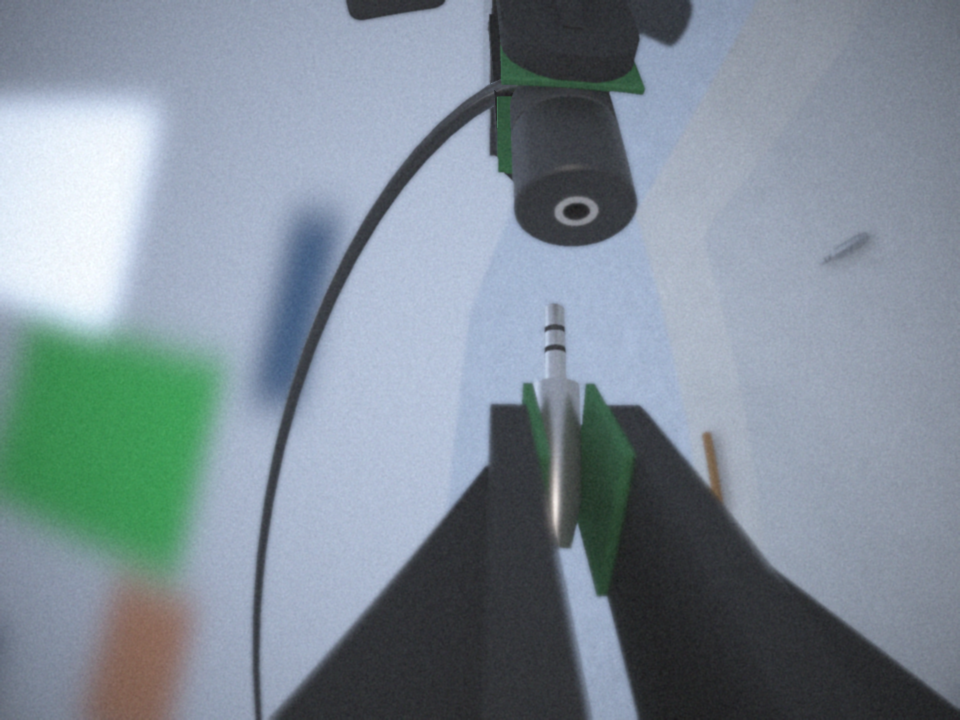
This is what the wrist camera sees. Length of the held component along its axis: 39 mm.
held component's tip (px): (554, 306)
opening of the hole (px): (576, 211)
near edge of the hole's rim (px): (575, 202)
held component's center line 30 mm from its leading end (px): (555, 490)
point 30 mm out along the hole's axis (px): (597, 429)
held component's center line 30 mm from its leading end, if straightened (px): (562, 489)
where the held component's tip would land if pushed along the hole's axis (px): (553, 289)
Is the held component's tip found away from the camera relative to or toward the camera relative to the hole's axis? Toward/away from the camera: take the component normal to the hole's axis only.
away
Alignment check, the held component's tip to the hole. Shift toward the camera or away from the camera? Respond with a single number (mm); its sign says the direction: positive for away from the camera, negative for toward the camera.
-19.6
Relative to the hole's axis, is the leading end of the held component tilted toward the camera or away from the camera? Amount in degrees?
toward, 1°
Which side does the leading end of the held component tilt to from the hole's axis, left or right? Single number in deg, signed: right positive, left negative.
2
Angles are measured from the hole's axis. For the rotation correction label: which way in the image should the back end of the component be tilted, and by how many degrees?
Right, 2°
